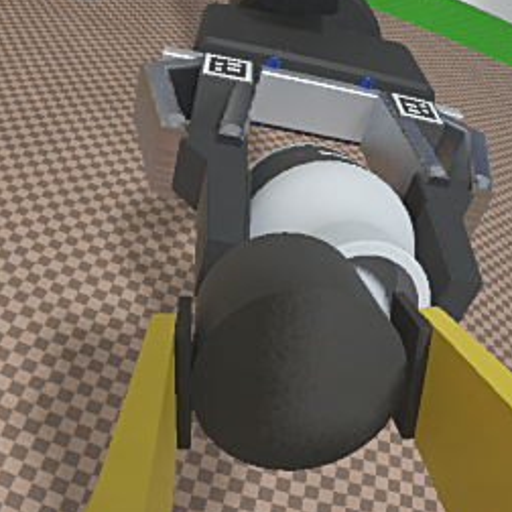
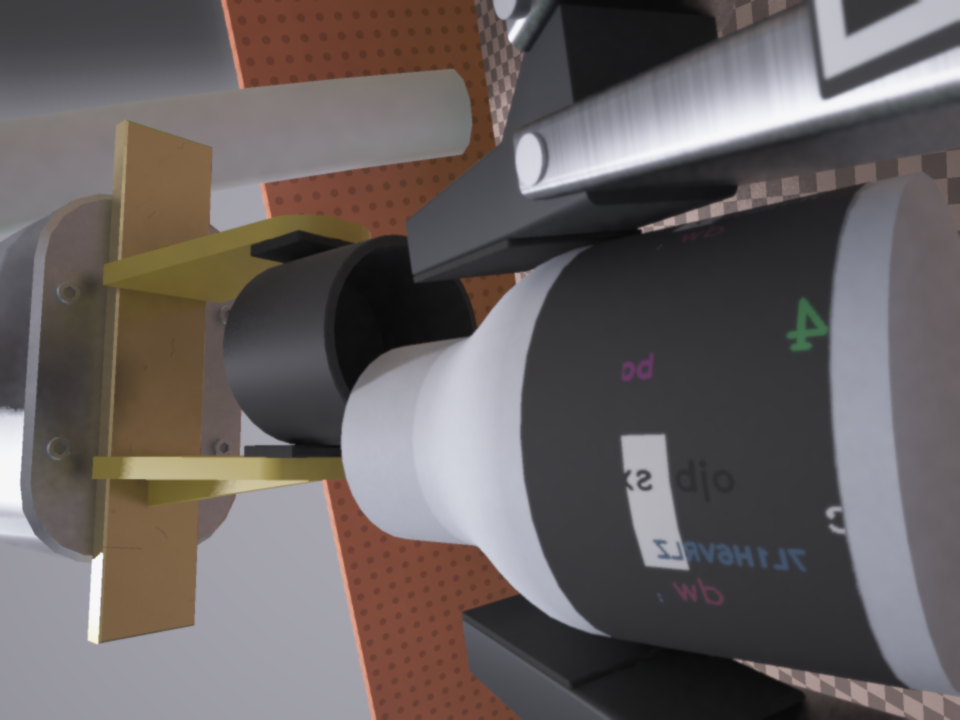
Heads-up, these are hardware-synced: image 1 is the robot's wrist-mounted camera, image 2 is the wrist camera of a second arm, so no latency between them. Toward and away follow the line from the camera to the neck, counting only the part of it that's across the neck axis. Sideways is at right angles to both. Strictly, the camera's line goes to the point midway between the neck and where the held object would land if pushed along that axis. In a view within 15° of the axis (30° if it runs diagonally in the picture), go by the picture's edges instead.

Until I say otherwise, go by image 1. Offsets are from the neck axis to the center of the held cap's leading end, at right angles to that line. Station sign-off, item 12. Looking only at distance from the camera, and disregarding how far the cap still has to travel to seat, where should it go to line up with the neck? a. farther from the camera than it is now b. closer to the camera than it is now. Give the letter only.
a
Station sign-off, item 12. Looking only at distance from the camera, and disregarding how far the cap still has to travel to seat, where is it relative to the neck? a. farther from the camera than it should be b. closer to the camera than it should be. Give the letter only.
b
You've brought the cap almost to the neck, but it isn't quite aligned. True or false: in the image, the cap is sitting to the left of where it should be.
True
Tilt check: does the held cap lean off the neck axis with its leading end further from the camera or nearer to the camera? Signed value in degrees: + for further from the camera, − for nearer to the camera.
0
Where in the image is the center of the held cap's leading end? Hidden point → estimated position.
[281, 313]
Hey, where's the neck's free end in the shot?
[361, 312]
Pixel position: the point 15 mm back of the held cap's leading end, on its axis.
[290, 349]
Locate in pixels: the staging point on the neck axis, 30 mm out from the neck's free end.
[407, 390]
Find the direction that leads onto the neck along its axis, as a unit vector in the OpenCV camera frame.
[0.00, -0.15, 0.99]
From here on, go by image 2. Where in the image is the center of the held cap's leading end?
[410, 338]
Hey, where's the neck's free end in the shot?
[414, 441]
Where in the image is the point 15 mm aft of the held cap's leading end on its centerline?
[350, 347]
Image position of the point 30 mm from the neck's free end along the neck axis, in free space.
[301, 444]
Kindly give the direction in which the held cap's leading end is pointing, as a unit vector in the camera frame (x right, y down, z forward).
[0.75, -0.08, -0.66]
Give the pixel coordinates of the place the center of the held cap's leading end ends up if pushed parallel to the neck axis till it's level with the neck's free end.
[412, 338]
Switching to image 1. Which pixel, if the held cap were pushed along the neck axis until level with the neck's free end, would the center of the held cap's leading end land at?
[281, 312]
